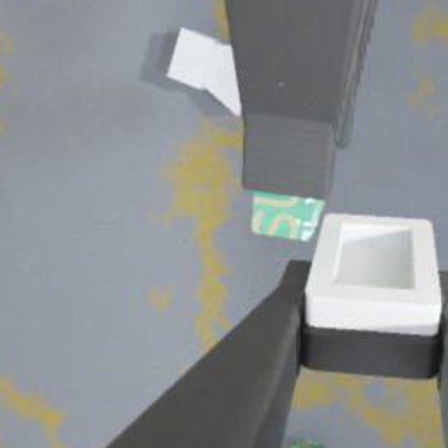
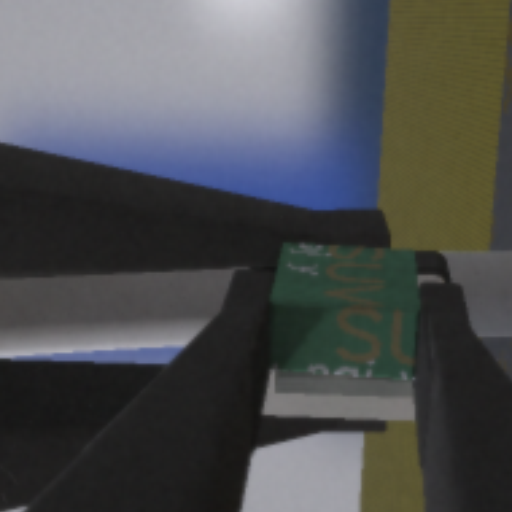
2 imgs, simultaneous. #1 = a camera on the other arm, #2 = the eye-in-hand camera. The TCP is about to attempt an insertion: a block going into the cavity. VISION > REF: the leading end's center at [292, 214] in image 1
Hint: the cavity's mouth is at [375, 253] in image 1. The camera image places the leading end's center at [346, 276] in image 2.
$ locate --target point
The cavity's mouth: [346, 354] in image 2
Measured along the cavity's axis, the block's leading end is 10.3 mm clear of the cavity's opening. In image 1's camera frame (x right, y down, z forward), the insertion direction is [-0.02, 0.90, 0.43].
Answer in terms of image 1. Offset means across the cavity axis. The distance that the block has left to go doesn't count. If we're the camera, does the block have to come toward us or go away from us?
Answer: toward us

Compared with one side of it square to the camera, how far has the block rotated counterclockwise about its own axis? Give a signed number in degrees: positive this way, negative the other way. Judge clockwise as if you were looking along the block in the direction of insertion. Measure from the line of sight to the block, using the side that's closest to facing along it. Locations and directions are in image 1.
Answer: -10

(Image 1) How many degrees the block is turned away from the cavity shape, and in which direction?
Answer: 2° clockwise

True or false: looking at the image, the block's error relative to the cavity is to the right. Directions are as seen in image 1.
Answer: False

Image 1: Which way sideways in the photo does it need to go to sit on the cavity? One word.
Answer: right

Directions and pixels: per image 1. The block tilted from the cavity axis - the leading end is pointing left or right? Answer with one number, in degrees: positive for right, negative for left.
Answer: -4

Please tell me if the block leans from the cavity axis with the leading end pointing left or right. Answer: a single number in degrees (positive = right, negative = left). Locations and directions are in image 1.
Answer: -4

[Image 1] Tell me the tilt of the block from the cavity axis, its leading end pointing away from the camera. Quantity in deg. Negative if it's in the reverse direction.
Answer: 0

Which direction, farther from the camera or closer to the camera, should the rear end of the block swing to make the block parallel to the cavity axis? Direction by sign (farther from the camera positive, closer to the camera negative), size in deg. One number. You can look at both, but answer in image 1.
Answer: 0
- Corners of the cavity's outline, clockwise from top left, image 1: [342, 223], [412, 227], [415, 290], [331, 283]
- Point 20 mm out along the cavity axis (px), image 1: [379, 189]
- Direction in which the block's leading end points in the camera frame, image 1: [-0.10, 0.90, 0.43]
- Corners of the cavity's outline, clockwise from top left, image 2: [273, 310], [421, 314], [418, 398], [275, 393]
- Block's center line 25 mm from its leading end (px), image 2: [343, 334]
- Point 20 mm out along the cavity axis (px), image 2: [343, 397]
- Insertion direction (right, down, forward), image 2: [0.10, -0.28, 0.96]
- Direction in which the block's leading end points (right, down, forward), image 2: [0.10, -0.34, 0.93]
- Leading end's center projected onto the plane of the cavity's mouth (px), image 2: [348, 260]
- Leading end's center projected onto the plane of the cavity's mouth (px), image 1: [292, 246]
